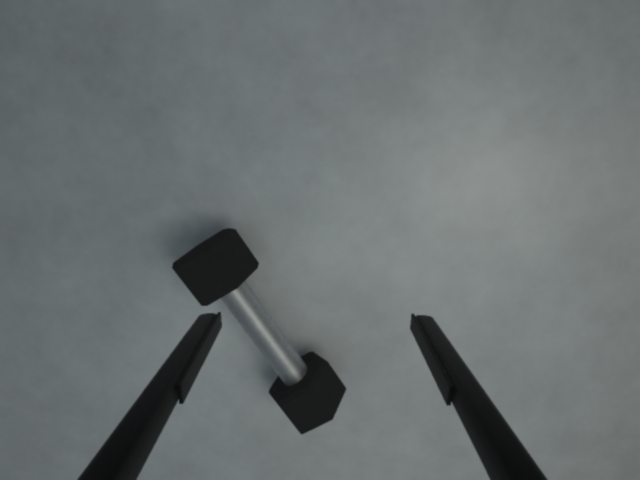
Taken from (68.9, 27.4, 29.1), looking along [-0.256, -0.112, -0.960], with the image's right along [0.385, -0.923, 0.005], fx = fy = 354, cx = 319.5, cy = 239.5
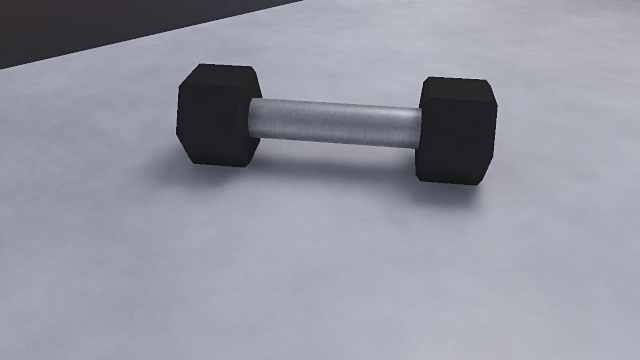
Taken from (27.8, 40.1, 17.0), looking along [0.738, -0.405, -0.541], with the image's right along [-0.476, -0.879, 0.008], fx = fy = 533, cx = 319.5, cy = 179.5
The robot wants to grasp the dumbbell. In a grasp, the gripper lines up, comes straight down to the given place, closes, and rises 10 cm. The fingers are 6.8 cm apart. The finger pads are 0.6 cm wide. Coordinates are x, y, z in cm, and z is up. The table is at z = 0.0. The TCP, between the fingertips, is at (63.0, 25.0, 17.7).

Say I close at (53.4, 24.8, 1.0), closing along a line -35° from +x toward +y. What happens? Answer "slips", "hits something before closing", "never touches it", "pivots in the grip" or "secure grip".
secure grip
